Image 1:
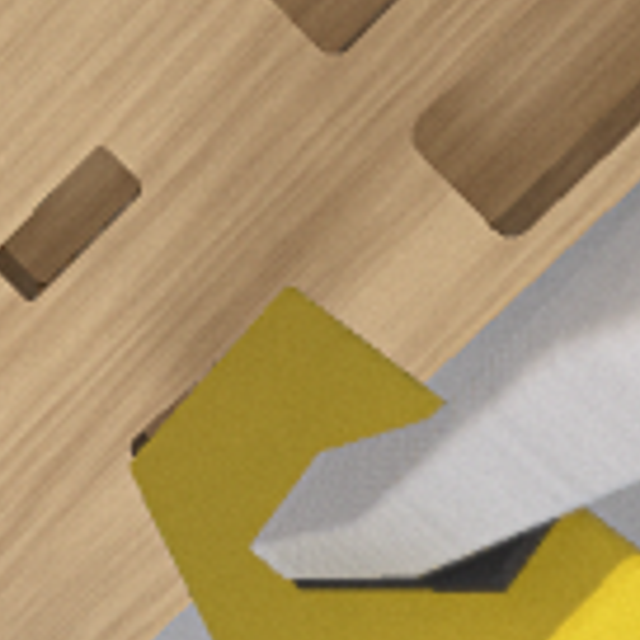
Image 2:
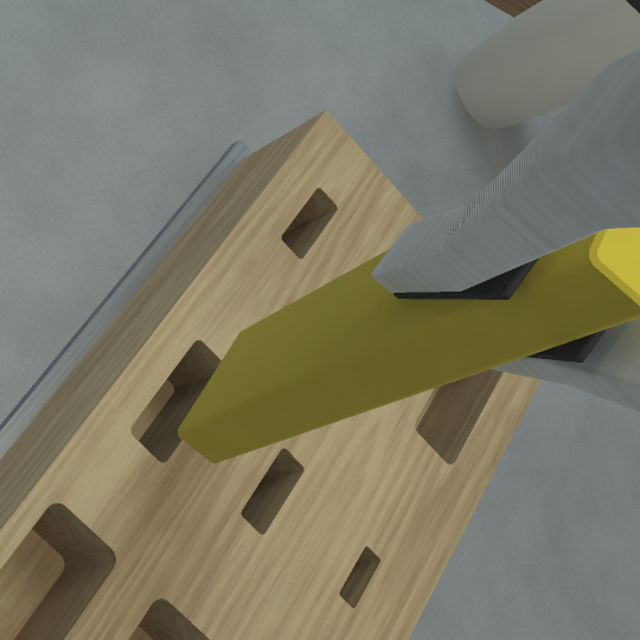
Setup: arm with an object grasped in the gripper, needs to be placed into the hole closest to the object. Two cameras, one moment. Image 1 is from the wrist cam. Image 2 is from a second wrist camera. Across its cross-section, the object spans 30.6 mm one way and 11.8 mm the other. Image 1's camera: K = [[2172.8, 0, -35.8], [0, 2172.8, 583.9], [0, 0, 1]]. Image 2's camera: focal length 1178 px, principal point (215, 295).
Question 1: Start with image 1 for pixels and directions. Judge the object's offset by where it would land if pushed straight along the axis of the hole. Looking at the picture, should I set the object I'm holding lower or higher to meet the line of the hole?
lower

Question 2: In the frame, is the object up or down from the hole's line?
It's up from the line in the frame.

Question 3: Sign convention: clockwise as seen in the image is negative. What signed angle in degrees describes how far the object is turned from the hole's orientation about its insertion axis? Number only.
4

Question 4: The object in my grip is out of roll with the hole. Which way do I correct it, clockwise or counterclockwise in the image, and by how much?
Clockwise, by 4°.

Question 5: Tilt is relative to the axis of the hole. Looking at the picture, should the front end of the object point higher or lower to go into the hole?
lower

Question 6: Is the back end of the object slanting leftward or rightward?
It slants rightward.

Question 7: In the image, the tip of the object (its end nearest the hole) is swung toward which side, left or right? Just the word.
left

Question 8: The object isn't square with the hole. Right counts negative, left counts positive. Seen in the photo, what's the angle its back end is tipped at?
-7°
